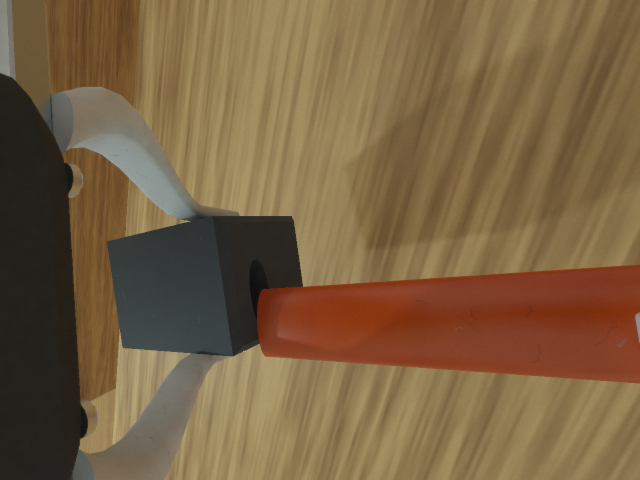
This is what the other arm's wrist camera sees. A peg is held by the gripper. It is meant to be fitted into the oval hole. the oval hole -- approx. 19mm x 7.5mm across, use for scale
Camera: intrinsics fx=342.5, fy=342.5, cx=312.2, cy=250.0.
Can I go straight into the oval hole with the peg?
Not yet. Twist the peg 8° counterclockwise, as seen from its rear end. Move the peg 7.8 mm up in the image and 1.0 mm toward the camera. Then slide it straight in.
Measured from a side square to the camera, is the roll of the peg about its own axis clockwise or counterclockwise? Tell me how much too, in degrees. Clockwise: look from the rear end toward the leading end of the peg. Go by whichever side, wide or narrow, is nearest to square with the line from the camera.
Counterclockwise, 7°
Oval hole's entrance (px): [260, 293]
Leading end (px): [263, 322]
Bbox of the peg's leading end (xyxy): [256, 293, 269, 353]
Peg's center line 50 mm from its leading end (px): [461, 323]
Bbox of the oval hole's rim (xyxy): [249, 259, 270, 328]
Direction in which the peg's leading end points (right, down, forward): [-0.84, 0.11, 0.53]
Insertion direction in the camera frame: [-0.84, 0.11, 0.53]
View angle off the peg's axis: 49°
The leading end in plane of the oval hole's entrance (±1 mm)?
Yes
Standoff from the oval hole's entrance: 0.1 mm
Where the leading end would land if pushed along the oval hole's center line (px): [262, 322]
